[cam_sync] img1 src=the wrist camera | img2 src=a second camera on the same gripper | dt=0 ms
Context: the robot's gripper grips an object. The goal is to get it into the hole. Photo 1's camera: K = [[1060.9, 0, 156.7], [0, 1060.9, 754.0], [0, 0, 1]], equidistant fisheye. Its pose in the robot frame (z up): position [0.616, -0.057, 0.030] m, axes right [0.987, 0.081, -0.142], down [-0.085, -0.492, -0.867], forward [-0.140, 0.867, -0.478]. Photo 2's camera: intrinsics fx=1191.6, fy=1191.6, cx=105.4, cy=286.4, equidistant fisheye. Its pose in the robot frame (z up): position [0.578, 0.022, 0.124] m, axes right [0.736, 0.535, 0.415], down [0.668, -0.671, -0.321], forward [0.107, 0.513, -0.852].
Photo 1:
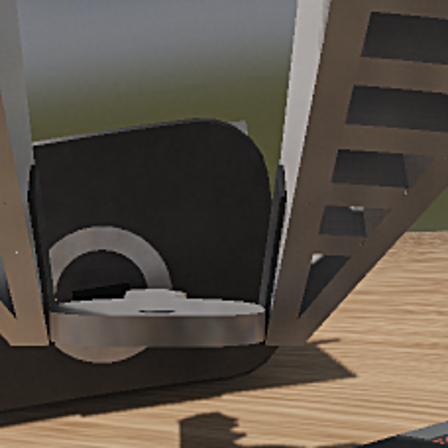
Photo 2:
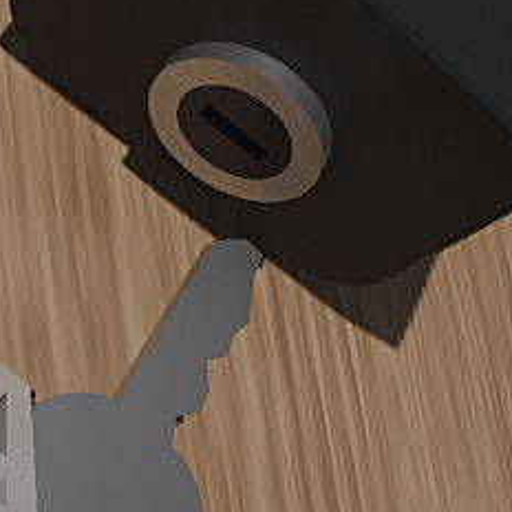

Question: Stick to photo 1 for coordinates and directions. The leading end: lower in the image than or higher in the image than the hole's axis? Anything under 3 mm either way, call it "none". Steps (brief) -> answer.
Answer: Leading end at (157, 296), hole at (101, 294)
Gap along the axis ≈ 11.2 mm
Pushed straight in, it lands at (156, 291)
Its miss has a component of 2.7 px up in the image
Scale that way ≈ 6.18 px/mm
Offset = 2.7 / 6.18 = 0.4 mm
Answer: none

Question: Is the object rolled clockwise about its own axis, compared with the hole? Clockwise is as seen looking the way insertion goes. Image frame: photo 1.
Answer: yes
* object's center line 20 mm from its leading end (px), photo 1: (157, 307)
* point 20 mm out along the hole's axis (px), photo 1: (96, 304)
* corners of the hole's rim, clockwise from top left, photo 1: (72, 291), (129, 282), (131, 298), (74, 307)
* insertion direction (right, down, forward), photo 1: [-0.01, -0.48, 0.88]
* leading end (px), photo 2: (248, 249)
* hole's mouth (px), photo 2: (234, 133)
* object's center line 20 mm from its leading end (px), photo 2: (168, 386)
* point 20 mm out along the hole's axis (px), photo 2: (158, 257)
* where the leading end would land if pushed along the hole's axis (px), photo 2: (286, 181)
